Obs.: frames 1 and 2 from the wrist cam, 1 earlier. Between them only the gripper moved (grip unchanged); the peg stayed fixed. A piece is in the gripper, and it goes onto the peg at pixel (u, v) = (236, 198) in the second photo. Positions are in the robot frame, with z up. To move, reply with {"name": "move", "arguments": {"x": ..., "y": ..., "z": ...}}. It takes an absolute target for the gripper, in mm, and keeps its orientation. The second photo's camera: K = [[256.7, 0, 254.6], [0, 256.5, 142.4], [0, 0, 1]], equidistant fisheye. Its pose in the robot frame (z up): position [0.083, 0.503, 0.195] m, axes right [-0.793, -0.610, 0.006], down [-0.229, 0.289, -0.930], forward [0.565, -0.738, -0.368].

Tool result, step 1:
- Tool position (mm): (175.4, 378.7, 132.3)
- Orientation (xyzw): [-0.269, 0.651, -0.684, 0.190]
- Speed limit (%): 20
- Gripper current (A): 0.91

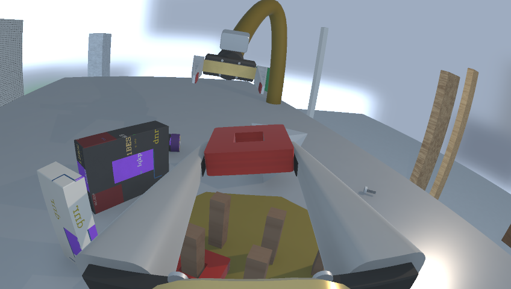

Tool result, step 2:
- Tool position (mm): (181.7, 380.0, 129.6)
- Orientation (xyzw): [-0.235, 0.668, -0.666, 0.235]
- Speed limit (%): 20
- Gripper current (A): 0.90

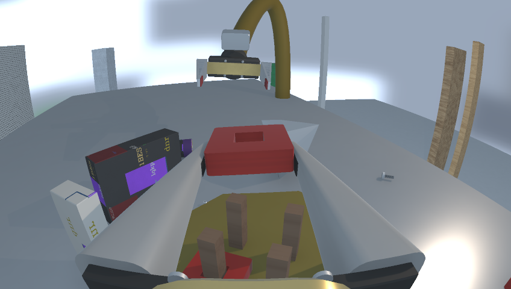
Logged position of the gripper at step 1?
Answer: (175.4, 378.7, 132.3)
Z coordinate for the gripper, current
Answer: 129.6
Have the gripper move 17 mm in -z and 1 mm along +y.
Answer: {"name": "move", "arguments": {"x": 181.7, "y": 381.0, "z": 112.6}}
